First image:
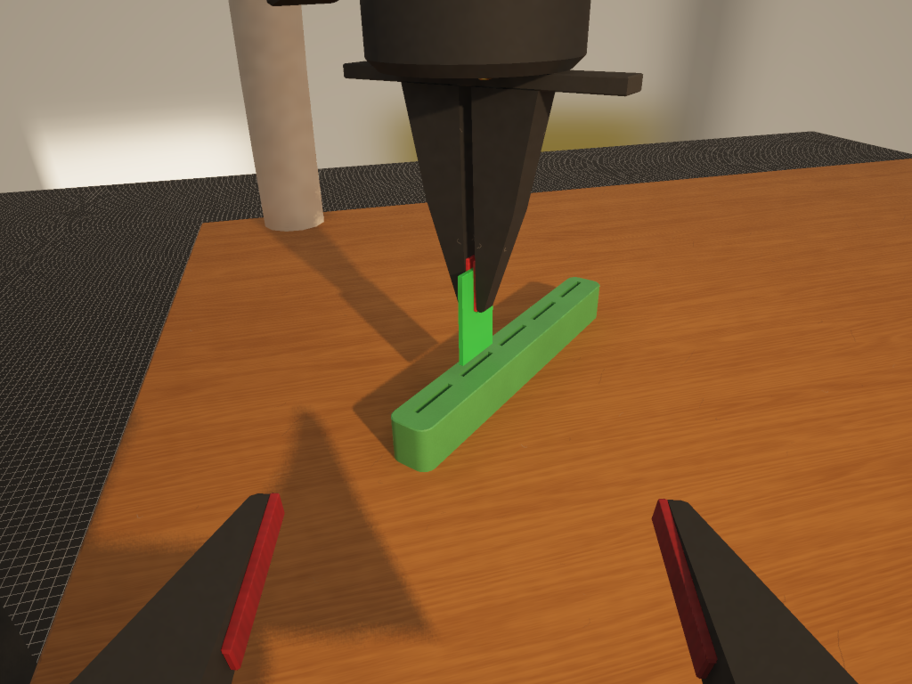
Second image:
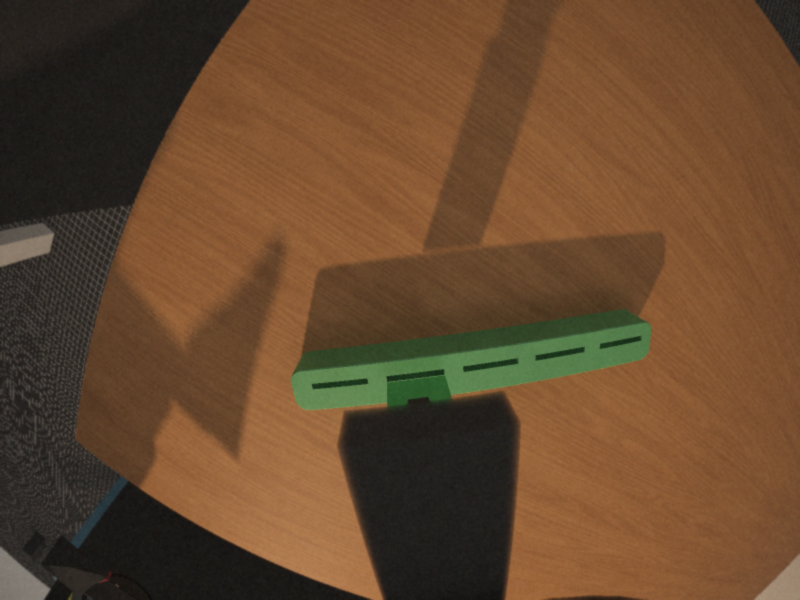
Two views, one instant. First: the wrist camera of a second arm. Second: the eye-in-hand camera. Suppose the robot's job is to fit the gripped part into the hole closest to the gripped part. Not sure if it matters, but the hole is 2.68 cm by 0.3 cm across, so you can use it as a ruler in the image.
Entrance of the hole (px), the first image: [476, 363]
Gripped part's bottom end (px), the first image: [476, 354]
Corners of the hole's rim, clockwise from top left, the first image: [458, 374], [488, 351], [493, 353], [463, 376]
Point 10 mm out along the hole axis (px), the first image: [476, 346]
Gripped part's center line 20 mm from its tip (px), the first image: [476, 318]
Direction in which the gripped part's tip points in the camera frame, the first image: [0.02, 0.87, 0.48]
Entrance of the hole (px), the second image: [415, 375]
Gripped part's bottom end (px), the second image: [416, 381]
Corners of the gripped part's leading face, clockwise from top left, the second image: [386, 382], [445, 375], [445, 379], [387, 387]
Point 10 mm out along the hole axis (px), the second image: [417, 385]
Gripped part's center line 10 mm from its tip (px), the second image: [417, 392]
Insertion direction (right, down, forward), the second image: [-0.03, -0.27, 0.96]
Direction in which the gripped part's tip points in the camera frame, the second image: [-0.03, -0.27, 0.96]
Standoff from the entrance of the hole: 5.6 mm
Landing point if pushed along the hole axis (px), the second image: [415, 375]
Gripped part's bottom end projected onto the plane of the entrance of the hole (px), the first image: [476, 363]
